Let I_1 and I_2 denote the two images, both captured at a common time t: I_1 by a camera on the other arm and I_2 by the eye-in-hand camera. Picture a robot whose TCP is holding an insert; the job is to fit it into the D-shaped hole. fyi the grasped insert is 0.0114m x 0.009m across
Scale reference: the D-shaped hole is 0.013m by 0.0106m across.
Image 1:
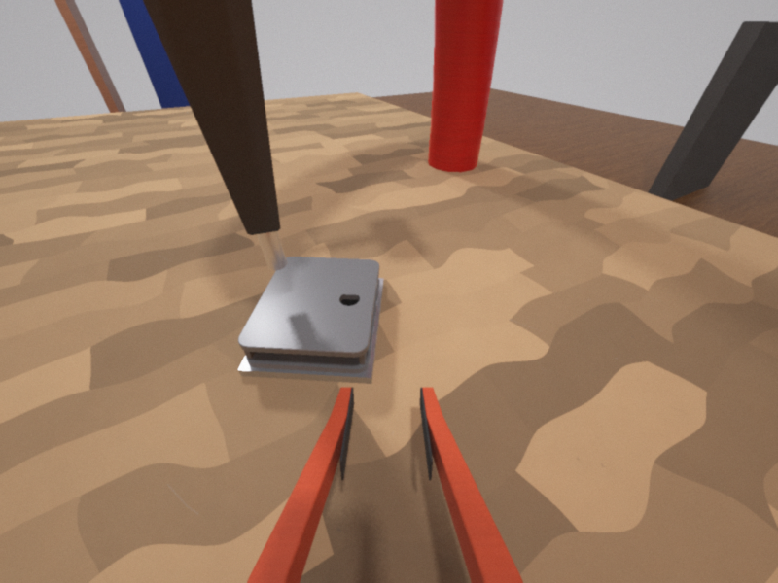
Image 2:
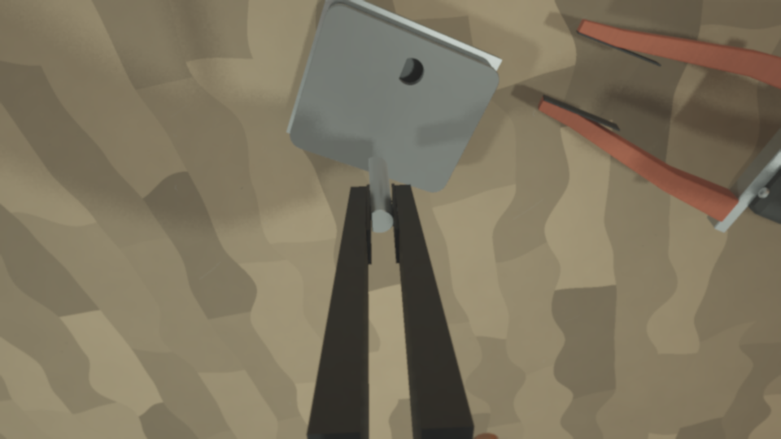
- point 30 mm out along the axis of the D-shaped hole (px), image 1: [345, 260]
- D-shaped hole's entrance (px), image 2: [410, 71]

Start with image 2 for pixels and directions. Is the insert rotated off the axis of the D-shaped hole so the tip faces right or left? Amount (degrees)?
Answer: left, 1°

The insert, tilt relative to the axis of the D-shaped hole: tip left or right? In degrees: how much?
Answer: left, 1°
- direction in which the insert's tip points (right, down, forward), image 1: [0.03, 0.74, 0.68]

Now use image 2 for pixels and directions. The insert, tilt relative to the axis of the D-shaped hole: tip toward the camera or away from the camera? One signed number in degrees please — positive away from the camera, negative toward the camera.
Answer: -3
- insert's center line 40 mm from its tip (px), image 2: [379, 214]
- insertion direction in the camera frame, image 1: [-0.01, 0.76, 0.65]
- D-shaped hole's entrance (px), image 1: [349, 299]
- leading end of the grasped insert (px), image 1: [277, 264]
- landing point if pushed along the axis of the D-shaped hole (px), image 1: [285, 293]

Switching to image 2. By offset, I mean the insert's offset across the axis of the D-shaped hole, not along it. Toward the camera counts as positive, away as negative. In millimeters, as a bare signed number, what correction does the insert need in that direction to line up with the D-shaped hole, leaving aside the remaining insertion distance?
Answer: 36
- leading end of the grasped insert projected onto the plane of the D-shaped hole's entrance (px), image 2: [375, 146]
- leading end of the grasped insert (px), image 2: [375, 166]
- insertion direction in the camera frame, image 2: [-0.04, -0.54, 0.84]

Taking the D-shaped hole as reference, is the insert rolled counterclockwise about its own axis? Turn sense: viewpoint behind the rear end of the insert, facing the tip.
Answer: yes
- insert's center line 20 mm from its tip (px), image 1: [268, 236]

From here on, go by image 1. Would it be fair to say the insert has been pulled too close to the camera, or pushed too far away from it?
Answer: pushed

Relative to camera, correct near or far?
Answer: Near
